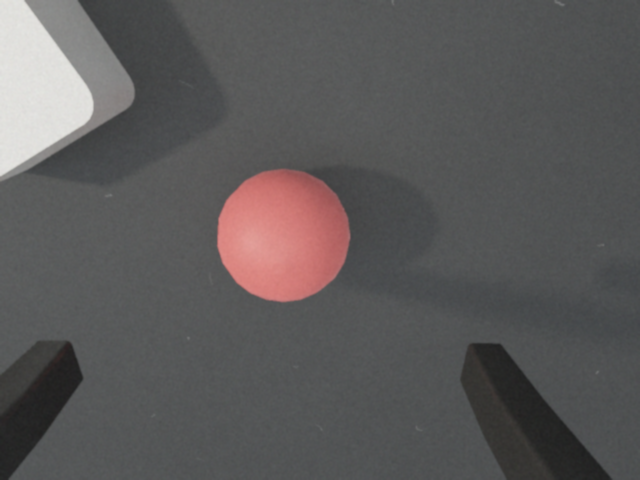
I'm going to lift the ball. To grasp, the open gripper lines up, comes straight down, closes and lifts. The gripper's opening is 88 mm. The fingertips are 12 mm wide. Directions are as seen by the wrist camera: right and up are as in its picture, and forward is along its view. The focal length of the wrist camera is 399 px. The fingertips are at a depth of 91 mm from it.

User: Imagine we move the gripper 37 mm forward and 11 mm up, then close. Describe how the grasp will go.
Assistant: It slips out as the fingers close.

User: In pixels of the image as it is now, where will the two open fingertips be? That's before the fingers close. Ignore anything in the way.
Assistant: [148, 291] and [422, 293]
